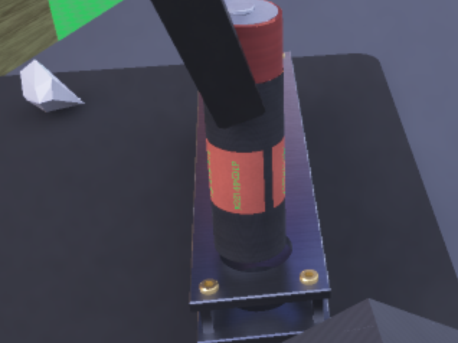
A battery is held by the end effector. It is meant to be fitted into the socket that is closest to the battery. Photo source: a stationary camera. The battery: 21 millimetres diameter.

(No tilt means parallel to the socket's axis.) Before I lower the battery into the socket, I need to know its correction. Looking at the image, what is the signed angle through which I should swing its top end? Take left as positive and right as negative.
3°

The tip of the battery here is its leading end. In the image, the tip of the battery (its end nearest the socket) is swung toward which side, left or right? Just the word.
left

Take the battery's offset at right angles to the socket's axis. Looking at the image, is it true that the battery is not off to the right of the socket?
Yes
